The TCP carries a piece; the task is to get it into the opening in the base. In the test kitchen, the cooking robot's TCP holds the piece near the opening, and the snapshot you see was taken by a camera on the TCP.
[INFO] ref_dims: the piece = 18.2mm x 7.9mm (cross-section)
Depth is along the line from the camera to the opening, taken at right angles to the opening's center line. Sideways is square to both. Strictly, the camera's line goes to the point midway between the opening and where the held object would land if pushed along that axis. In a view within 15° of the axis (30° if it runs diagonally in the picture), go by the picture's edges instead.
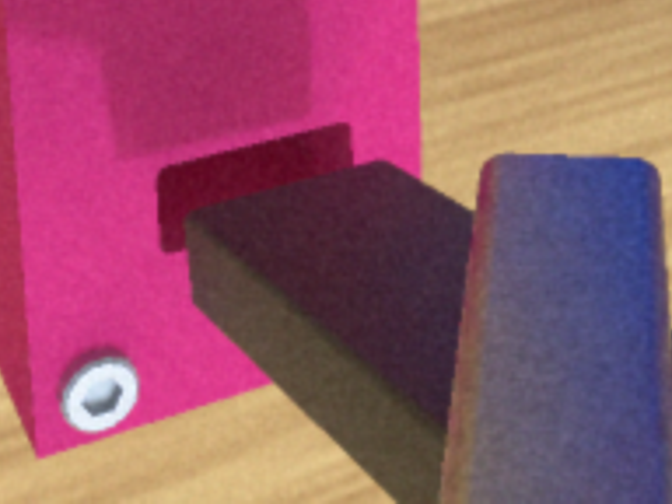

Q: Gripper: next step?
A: Tilt the piece's rear end 6 degrees to the left and 7 degrees further from the camera, pivoting on its tip. Move the piece 5 mm further from the camera. Then slide it straight in.
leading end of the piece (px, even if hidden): [288, 226]
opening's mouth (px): [258, 186]
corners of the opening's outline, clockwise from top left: [155, 168], [351, 119], [354, 203], [160, 257]
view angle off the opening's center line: 34 degrees
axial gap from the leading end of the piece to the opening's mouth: 14 mm
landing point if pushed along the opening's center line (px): [228, 154]
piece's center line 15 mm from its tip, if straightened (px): [361, 315]
